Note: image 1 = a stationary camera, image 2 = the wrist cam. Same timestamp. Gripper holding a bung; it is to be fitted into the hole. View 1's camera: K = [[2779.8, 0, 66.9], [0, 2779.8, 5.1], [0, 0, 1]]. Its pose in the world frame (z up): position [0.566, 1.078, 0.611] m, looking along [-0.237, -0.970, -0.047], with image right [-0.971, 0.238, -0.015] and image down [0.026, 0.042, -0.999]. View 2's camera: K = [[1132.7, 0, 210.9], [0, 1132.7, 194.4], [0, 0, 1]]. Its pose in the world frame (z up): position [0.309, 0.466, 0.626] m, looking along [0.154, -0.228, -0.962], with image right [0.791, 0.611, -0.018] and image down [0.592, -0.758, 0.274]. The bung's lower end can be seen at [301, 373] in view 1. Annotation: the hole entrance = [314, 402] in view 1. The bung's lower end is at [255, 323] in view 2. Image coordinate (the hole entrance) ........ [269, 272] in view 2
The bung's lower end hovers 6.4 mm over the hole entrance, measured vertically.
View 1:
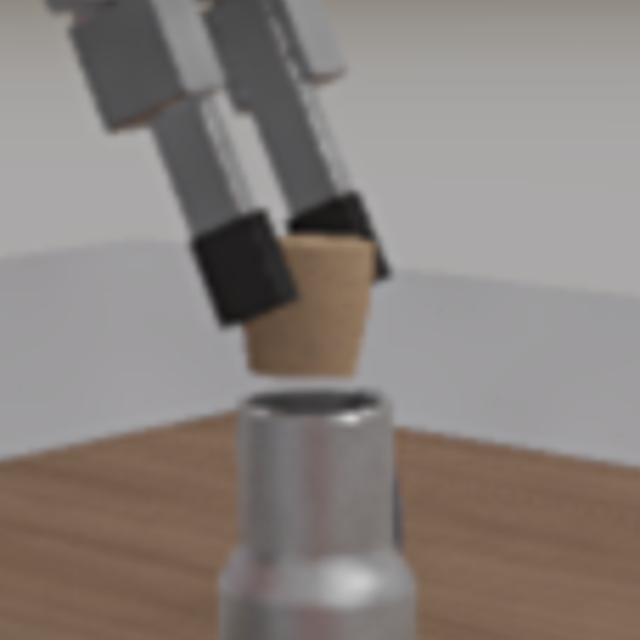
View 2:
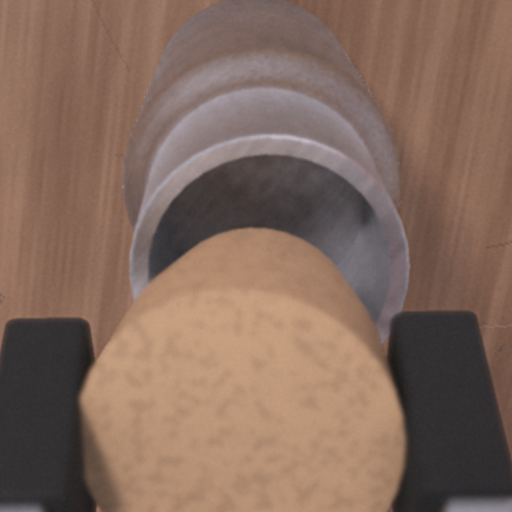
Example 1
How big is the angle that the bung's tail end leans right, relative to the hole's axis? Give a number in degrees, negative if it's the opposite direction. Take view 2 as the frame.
-4.3
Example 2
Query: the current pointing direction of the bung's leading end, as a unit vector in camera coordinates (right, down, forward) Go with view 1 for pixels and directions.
[-0.03, 1.00, -0.01]
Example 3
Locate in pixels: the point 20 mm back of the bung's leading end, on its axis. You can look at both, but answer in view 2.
[246, 388]
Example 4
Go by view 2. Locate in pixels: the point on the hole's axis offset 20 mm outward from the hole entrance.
[274, 328]
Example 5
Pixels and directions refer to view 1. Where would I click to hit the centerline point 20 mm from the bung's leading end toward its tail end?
[304, 293]
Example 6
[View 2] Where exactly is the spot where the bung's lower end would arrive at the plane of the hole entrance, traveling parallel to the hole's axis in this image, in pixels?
[255, 305]
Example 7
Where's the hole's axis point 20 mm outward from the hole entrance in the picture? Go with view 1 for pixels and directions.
[313, 322]
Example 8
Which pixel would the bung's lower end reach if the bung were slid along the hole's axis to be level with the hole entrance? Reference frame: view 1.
[301, 398]
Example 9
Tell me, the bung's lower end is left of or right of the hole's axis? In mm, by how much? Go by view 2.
Left, 2 mm
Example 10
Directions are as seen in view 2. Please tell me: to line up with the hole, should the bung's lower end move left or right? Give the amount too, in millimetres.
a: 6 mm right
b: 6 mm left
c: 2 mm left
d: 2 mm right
d
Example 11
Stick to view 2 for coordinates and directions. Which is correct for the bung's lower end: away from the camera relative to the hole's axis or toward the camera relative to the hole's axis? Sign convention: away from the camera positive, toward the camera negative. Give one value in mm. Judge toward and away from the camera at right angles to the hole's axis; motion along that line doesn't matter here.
5
